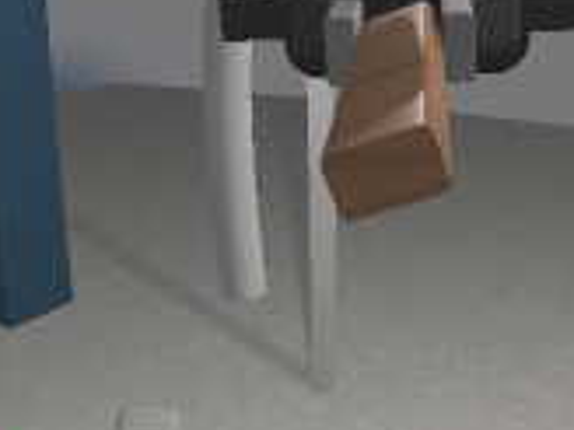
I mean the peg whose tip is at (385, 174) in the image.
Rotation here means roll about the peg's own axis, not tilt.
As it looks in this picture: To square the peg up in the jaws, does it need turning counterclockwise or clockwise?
clockwise
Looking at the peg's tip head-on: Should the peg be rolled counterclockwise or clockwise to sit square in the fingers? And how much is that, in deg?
clockwise, 17 degrees
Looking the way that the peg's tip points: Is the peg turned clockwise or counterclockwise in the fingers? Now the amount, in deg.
clockwise, 17 degrees
